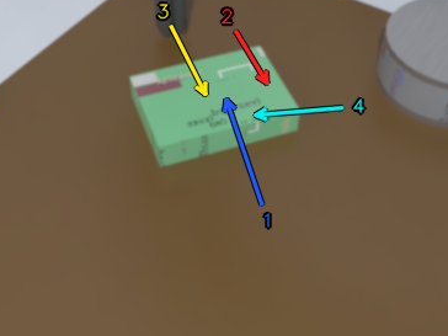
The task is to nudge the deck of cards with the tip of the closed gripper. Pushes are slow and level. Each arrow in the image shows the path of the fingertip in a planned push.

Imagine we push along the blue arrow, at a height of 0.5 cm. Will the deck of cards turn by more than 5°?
Yes.
